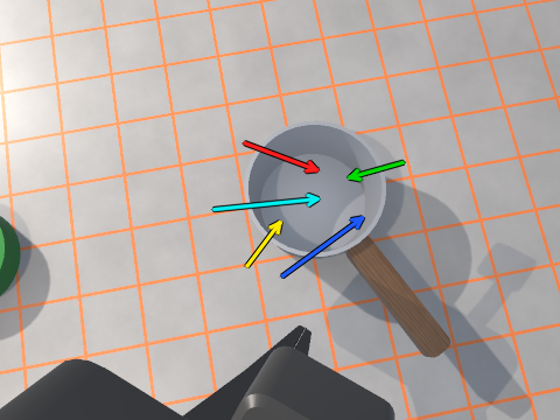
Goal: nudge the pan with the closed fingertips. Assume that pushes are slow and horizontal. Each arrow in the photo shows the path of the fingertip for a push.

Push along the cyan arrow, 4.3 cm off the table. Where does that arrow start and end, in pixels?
From [213, 209] to [317, 198]

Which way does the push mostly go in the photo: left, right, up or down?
right

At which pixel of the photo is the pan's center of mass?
[319, 205]

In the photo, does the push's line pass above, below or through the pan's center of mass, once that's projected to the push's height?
Through it

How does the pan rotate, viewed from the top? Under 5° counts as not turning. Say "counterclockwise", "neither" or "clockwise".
neither
